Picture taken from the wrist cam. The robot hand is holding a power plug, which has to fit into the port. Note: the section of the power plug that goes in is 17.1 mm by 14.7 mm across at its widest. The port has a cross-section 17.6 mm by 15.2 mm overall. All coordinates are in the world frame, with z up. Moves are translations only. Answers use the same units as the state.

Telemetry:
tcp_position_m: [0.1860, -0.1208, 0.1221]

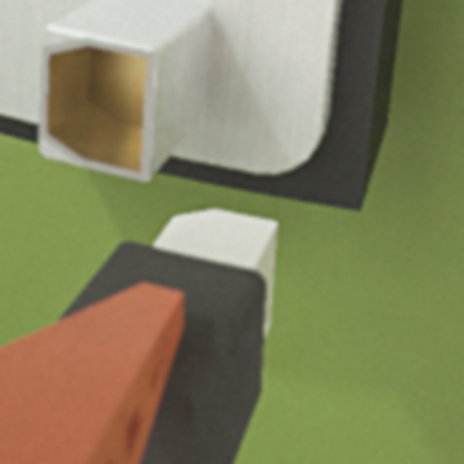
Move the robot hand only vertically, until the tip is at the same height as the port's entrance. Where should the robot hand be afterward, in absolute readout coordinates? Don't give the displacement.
[0.1860, -0.1208, 0.1180]

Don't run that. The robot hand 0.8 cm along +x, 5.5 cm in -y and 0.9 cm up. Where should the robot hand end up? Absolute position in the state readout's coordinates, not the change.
[0.1940, -0.1758, 0.1311]
